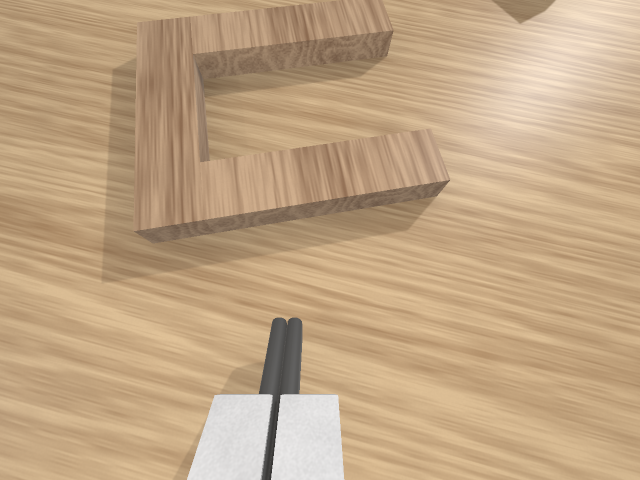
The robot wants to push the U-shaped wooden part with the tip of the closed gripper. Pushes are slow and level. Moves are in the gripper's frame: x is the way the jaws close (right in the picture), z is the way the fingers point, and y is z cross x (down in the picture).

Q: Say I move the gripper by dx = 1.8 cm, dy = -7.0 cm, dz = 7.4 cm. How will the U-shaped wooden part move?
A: It slides, and turns counterclockwise by about 20° (seen from above).

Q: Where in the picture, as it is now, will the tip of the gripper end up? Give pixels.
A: (331, 113)
